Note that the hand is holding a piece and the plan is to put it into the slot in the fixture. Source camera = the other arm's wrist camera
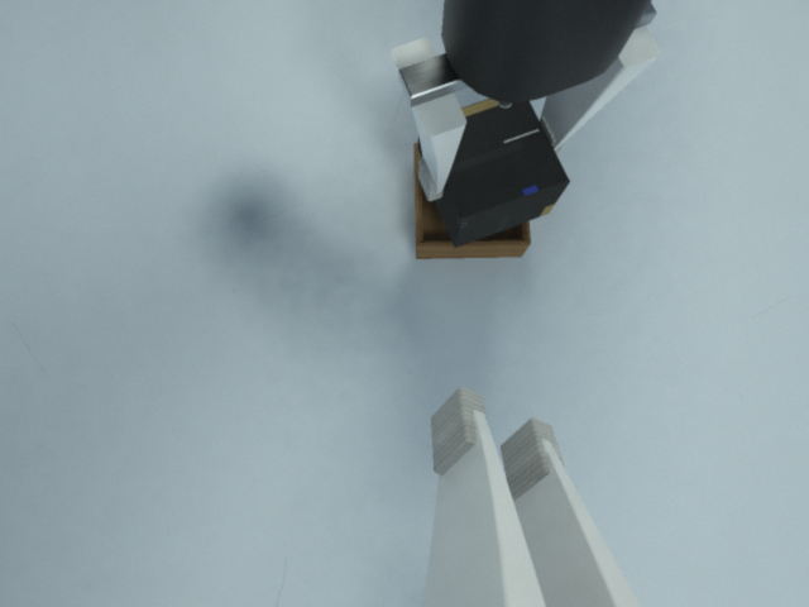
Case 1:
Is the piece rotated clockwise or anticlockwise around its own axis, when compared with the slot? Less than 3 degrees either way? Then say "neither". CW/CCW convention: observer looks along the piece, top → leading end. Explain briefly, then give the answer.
Across its leading end, its midline runs from [437, 204] to [525, 172]
Matched to the slot, that would run from [433, 189] to [529, 187]
So it's rolled about 20° anticlockwise
=> anticlockwise
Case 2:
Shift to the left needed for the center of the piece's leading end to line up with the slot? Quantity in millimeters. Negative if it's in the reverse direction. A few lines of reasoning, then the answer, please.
Leading end at [481, 188], slot at [471, 192]
Gap along the axis ≈ 7.1 mm
Pushed straight in, it lands at [480, 193]
Its miss has a component of 9.1 px to the right
Scale that way ≈ 1.69 px/mm
Offset = 9.1 / 1.69 = 5.4 mm
=> +5.4
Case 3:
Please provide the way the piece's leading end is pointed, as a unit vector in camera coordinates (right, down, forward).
[0.01, 0.23, 0.97]
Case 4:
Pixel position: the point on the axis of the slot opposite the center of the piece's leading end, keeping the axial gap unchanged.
[472, 186]
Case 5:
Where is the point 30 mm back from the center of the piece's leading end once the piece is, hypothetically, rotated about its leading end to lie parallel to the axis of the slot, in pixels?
[490, 161]
